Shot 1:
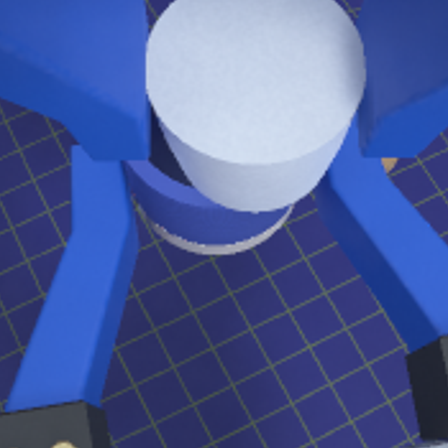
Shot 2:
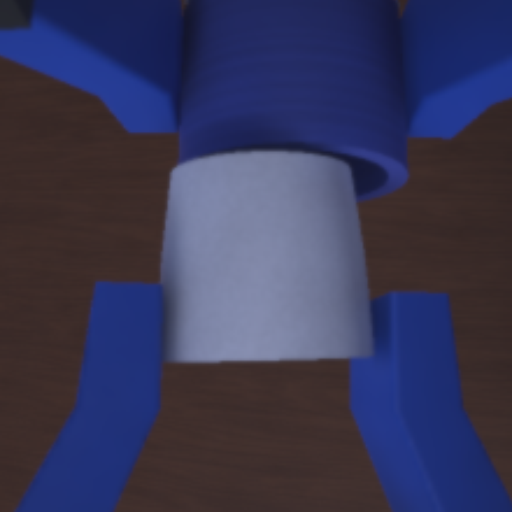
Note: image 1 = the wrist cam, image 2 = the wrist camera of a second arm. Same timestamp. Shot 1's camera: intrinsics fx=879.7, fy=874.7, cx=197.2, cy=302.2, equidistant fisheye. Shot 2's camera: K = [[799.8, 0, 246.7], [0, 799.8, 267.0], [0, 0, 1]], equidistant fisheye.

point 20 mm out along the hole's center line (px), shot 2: (293, 314)
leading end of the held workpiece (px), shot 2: (260, 173)
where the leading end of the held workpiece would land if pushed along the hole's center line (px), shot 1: (254, 141)

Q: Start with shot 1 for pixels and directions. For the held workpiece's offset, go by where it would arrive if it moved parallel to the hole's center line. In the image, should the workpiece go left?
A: Yes

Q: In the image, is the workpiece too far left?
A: No

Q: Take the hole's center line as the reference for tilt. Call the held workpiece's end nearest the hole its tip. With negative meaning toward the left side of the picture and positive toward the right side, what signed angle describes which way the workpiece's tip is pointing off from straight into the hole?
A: +3°

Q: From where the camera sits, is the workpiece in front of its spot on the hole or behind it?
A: in front
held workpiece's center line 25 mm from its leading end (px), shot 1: (254, 64)
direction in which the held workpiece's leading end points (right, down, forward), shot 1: [0.06, 0.22, 0.97]
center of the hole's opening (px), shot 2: (293, 179)
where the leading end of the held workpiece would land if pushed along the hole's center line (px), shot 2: (260, 165)
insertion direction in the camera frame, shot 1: [0.01, 0.16, 0.99]
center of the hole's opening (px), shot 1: (216, 108)
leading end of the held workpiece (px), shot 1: (254, 138)
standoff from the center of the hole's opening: 1 mm
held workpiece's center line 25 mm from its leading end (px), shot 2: (265, 353)

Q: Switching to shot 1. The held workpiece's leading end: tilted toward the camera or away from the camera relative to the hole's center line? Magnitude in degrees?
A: toward, 3°

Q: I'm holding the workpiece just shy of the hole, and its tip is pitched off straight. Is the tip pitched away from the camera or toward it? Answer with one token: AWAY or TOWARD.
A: TOWARD
